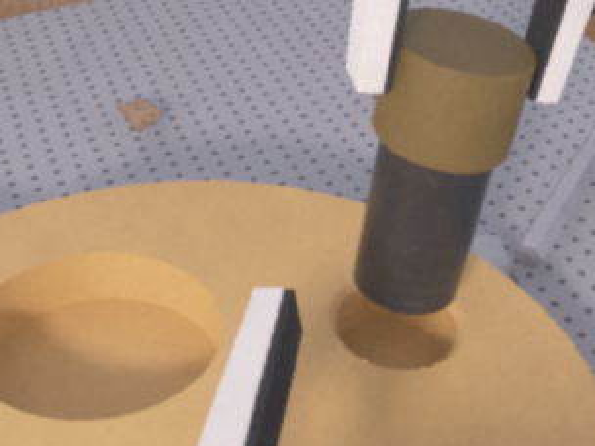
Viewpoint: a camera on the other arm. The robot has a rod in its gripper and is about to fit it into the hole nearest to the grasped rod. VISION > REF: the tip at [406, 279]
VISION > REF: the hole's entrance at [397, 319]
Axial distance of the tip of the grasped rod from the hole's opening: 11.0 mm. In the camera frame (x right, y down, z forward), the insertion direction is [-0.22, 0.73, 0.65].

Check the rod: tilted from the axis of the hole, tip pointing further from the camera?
No
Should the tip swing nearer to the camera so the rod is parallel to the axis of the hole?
No
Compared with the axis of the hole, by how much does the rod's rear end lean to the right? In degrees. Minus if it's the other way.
2.1
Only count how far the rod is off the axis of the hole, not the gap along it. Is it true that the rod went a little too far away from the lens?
Yes
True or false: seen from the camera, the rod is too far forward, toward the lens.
False
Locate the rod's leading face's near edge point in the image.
[399, 313]
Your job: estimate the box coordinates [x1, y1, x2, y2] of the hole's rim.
[335, 278, 458, 364]
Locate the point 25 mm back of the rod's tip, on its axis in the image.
[422, 211]
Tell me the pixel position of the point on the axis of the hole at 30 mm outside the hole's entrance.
[413, 242]
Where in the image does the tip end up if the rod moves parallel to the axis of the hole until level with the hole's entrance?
[400, 306]
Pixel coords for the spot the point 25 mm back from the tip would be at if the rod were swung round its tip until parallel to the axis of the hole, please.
[419, 212]
